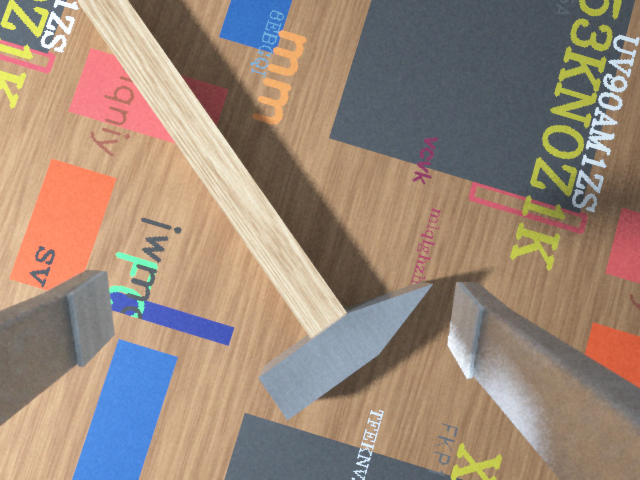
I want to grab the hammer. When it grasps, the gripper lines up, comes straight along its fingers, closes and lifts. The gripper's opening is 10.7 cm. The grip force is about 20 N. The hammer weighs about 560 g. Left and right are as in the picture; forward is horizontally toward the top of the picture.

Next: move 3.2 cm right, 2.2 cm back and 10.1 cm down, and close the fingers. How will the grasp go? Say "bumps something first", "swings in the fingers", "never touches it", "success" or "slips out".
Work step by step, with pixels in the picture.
Open fingertips: (258, 326) and (449, 331)
Their height above the table: 2.0 cm
Way in: clear.
The fingers overlap it by 1.2 cm from their tips.
They meet a corner or a slope.
That's too steep for friction to hold.
Answer: slips out

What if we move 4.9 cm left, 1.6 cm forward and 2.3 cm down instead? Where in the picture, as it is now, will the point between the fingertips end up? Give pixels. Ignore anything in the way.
(155, 258)

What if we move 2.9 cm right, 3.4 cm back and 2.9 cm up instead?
(392, 464)
